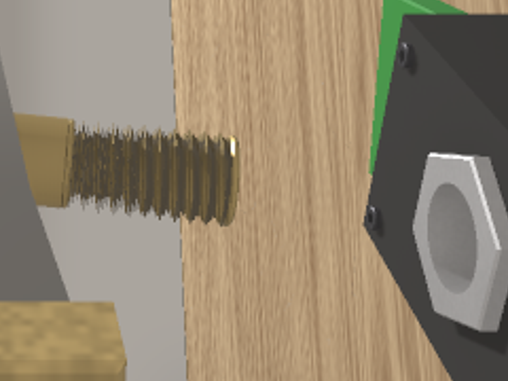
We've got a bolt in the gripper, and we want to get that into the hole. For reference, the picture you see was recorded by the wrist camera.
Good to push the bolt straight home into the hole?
Not yet. Swing the bolt's tail end 6° down in the image and 6° toward the camera, pivoting on its leading end. Shift the bolt 9.0 mm down in the image and 16.1 mm toward the camera. Then slide it straight in.
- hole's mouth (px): (451, 237)
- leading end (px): (233, 180)
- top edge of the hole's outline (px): (446, 182)
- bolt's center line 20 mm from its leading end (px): (114, 168)
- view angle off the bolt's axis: 82°
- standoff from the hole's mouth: 28.9 mm
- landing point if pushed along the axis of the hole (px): (403, 180)
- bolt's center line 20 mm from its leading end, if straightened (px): (114, 180)
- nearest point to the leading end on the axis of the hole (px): (262, 237)
